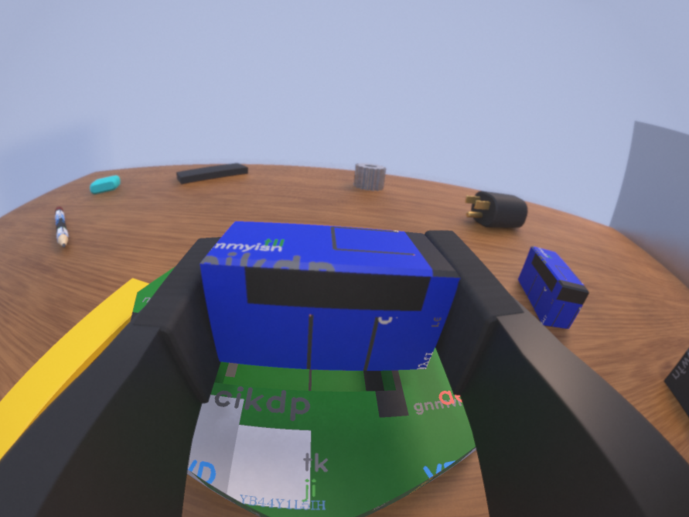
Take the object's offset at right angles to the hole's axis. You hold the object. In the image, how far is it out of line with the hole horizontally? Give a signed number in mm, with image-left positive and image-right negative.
-4.5 mm
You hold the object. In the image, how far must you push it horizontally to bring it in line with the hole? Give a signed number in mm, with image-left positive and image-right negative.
+4.5 mm
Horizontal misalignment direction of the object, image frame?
right
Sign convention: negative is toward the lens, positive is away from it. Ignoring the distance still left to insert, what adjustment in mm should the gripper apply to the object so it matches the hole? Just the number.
4.4
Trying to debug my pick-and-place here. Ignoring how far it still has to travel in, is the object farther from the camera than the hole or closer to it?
Closer
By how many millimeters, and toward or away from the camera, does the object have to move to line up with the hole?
4.4 mm away from the camera.
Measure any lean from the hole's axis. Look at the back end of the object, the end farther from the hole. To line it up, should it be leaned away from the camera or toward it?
Toward it
